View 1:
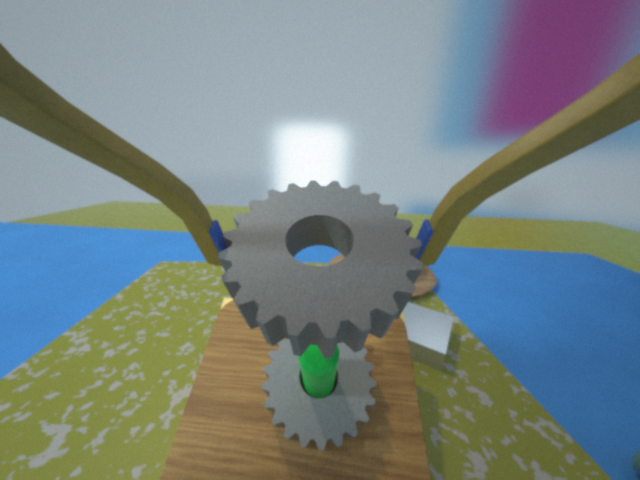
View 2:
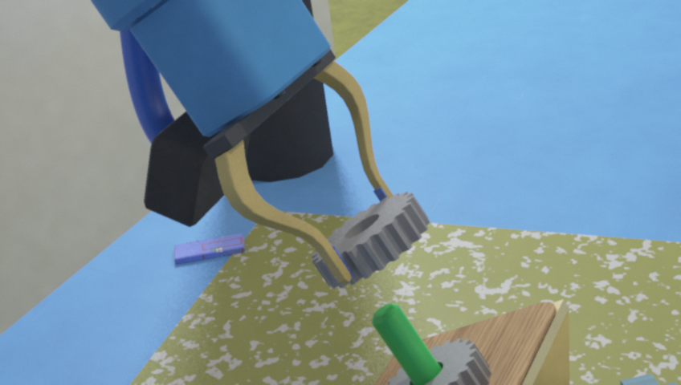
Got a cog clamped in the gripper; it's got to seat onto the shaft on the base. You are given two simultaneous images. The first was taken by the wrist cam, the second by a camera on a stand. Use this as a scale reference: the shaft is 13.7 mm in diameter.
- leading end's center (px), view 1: [319, 267]
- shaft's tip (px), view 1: [318, 350]
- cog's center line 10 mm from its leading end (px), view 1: [319, 245]
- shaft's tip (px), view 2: [382, 310]
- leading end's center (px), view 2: [378, 251]
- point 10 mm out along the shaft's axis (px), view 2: [369, 291]
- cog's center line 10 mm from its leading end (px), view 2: [365, 232]
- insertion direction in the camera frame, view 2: [0.55, 0.81, 0.19]
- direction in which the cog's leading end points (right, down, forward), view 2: [0.55, 0.81, 0.19]
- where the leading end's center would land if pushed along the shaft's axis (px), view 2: [411, 299]
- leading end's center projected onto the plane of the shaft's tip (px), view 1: [319, 306]
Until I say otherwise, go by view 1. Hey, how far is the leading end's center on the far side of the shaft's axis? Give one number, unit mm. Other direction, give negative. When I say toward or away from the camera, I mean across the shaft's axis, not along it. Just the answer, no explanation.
+15.3
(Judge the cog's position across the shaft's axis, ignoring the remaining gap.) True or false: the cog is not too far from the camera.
False
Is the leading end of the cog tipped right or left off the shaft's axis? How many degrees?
0.0°
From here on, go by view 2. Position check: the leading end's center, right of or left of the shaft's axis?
right
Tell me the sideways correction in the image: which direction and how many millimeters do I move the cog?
Left, 12.2 mm
